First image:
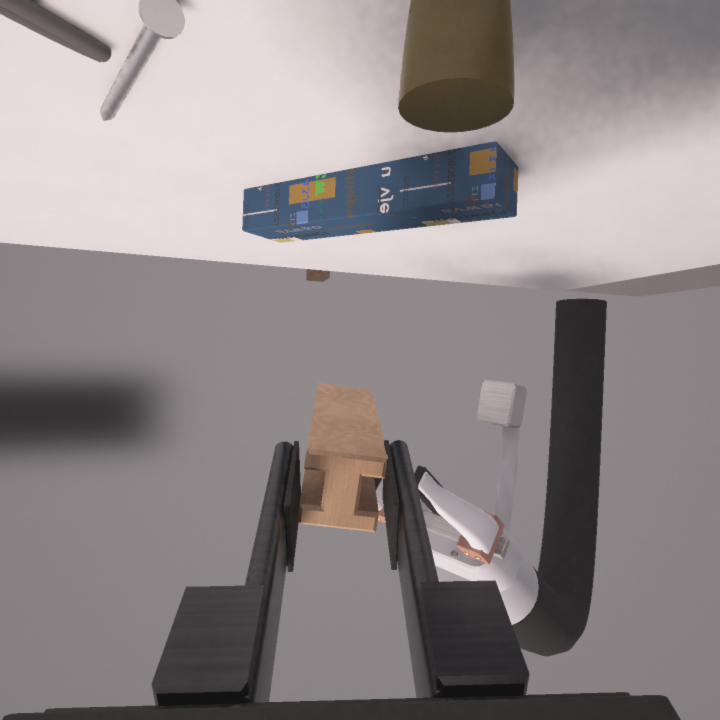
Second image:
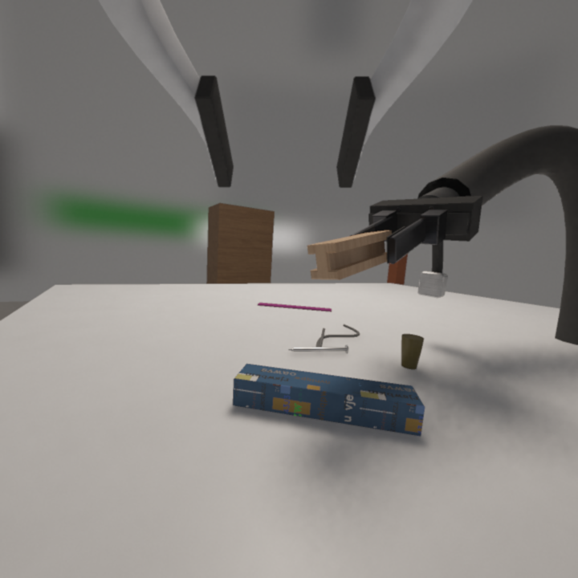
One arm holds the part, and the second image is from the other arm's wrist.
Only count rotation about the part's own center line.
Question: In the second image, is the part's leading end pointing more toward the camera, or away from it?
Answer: Toward
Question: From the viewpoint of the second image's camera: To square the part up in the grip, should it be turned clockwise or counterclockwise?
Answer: Clockwise
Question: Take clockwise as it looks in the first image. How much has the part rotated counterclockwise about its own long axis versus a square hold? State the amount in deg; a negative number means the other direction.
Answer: -8.1
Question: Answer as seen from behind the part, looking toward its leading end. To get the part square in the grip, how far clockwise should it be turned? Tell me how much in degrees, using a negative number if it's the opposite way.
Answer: -8.1
